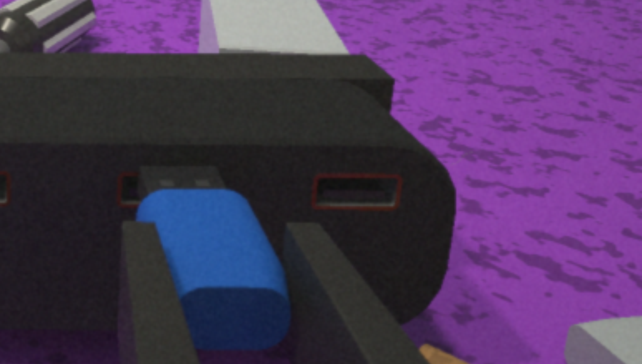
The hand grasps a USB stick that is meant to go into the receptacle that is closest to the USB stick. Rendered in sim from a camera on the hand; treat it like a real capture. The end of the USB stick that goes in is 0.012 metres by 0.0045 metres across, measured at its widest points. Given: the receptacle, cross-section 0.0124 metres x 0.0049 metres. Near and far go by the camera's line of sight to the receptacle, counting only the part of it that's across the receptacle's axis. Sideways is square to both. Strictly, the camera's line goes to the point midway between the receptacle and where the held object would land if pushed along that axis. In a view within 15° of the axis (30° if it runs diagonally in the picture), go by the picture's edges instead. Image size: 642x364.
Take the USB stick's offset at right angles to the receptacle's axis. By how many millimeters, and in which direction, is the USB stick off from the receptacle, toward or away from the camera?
1 mm toward the camera
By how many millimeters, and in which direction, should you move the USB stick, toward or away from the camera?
1 mm away from the camera
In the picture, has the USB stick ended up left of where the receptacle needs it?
No
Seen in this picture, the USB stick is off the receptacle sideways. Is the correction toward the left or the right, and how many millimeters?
Toward the left, 3 mm
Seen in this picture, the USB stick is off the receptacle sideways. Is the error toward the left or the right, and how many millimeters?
Toward the right, 3 mm
